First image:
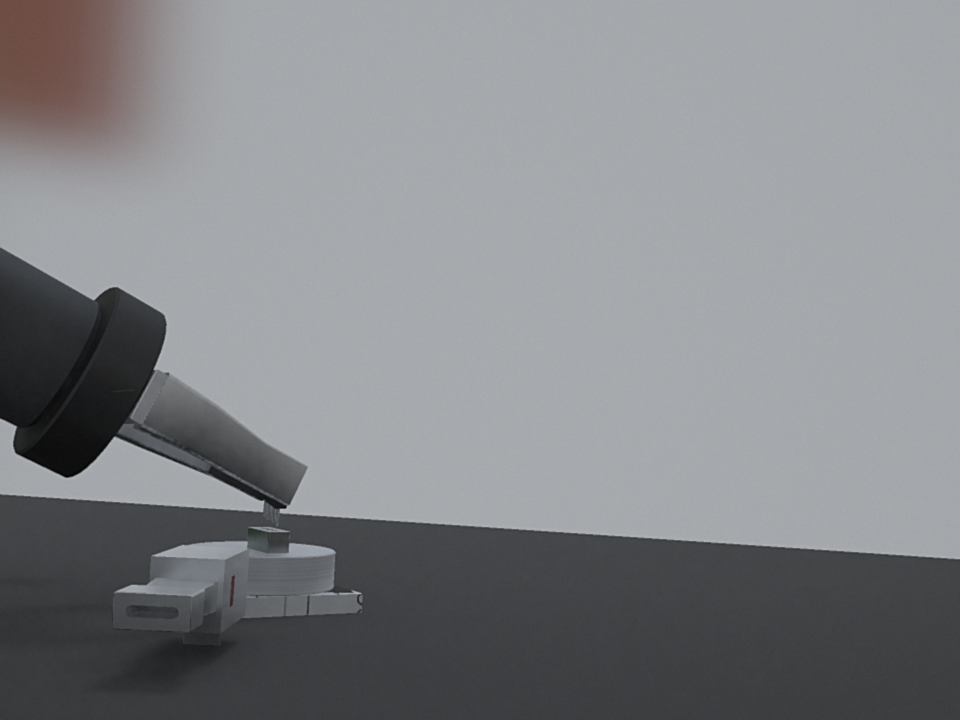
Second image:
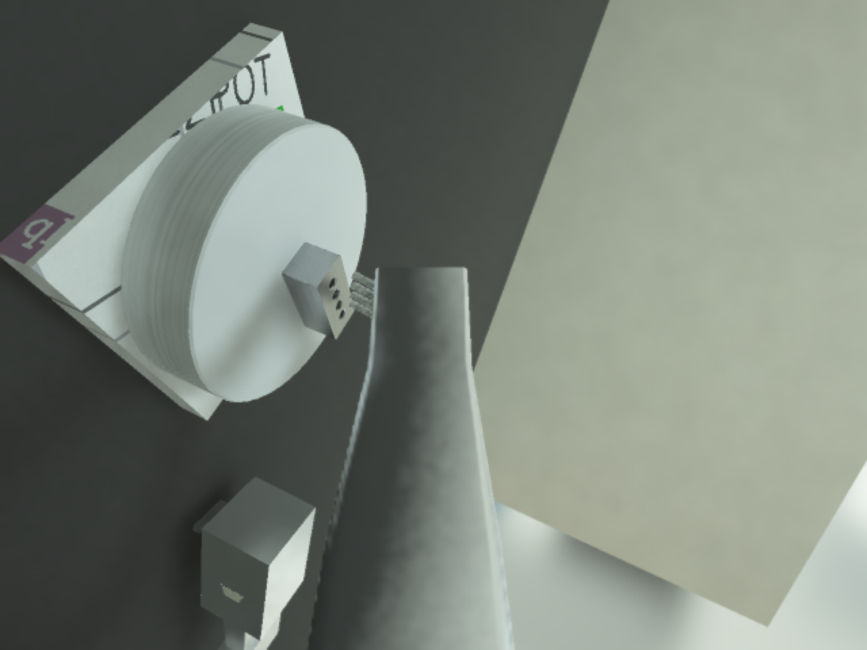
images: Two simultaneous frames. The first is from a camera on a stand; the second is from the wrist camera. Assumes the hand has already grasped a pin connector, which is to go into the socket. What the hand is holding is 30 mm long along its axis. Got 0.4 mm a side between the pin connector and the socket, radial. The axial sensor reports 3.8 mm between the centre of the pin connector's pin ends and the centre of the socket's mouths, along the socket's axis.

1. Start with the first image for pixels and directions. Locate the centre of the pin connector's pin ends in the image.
(269, 520)
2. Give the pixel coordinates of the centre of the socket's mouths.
(268, 529)
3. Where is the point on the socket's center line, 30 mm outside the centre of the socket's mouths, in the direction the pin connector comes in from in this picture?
(272, 467)
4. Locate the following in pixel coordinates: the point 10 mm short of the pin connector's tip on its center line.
(272, 500)
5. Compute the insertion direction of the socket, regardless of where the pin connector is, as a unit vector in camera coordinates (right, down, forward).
[-0.05, 1.00, -0.08]
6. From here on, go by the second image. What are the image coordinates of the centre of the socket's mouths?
(337, 299)
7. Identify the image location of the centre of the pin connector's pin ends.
(351, 289)
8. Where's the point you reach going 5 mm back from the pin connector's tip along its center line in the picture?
(369, 298)
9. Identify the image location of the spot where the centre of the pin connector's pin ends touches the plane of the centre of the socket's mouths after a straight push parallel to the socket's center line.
(339, 284)
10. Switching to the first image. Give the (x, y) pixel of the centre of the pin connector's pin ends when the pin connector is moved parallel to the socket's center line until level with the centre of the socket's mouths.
(269, 528)
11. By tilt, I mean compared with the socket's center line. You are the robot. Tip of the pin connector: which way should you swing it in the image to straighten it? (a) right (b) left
a
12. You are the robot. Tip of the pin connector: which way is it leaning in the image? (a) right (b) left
b
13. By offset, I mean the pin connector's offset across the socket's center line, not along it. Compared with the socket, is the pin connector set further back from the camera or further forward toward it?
Further back
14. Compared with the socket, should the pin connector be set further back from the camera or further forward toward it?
Further forward
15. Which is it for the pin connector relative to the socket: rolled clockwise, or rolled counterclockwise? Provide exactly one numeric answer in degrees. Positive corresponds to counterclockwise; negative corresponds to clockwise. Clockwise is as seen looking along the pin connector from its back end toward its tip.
0
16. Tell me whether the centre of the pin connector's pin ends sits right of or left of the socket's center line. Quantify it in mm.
Right, 0.2 mm
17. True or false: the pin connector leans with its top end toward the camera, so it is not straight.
True
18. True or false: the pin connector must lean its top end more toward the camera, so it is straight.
False
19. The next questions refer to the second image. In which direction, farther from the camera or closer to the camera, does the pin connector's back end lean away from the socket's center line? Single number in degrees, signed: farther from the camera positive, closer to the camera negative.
+11
